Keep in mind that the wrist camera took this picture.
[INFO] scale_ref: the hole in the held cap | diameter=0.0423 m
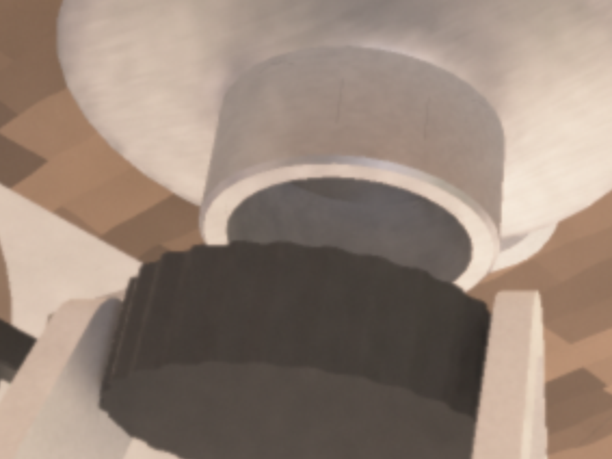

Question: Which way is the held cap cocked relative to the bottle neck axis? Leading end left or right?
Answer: Right
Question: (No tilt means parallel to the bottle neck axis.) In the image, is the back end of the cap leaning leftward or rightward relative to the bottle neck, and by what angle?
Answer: Leftward, 2.7°
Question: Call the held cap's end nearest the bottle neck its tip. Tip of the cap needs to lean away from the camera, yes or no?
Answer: Yes
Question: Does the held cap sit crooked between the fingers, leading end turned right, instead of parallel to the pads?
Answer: Yes
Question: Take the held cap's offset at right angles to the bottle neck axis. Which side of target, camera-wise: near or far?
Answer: Near.
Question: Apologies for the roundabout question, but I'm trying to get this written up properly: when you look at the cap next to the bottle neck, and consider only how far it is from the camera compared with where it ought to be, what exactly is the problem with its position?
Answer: It's too close to the camera
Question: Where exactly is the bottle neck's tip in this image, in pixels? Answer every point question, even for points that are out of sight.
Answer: (351, 245)
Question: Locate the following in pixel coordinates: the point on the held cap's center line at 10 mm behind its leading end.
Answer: (308, 401)
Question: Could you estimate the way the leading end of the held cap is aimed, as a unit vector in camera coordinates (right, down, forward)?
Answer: [0.05, -0.88, 0.47]
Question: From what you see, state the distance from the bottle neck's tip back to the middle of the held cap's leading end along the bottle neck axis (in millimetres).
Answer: 18.3
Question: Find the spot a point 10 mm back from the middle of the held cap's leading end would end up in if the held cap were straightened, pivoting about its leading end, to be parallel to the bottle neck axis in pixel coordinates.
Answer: (313, 398)
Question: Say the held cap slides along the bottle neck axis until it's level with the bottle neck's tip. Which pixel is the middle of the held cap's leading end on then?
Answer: (339, 200)
